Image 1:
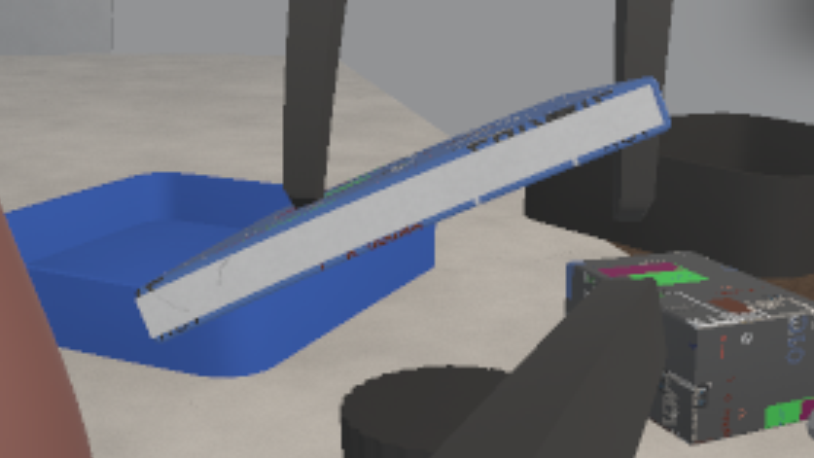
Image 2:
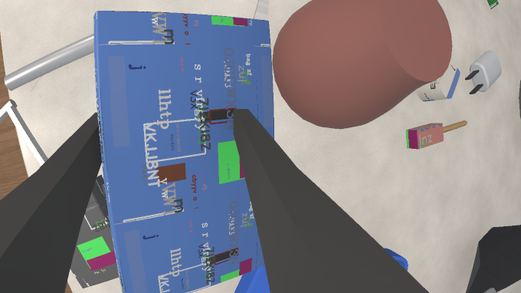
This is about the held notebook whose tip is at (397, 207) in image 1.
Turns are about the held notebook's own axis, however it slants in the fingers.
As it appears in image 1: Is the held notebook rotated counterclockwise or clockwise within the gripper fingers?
counterclockwise
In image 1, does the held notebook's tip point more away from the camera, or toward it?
toward
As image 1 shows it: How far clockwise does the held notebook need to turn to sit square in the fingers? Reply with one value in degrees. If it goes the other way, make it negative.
24
